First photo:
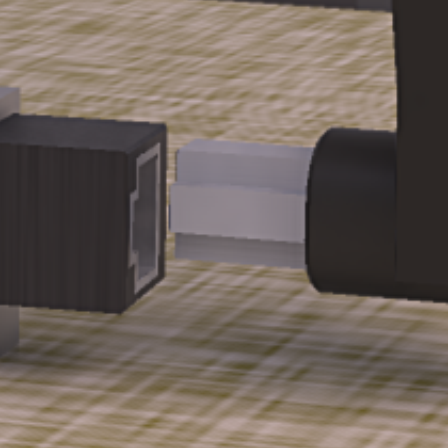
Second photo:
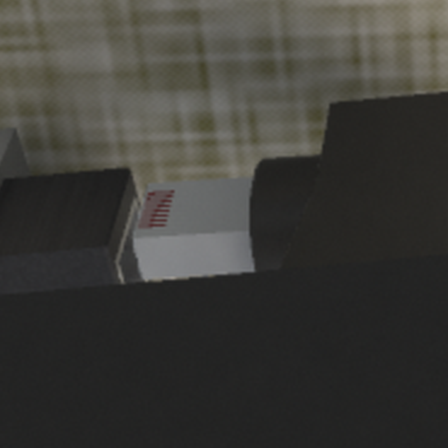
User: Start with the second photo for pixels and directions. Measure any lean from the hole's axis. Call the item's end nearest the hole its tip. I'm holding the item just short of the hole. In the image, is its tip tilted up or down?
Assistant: Up
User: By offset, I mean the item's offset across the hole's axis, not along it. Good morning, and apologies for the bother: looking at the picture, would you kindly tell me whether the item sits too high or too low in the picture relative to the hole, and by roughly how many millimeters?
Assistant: Too high, by 3 mm
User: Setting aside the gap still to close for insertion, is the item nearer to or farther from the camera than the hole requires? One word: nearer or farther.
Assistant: nearer
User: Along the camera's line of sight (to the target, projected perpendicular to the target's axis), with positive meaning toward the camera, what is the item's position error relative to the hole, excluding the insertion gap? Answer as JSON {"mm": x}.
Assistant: {"mm": 4}
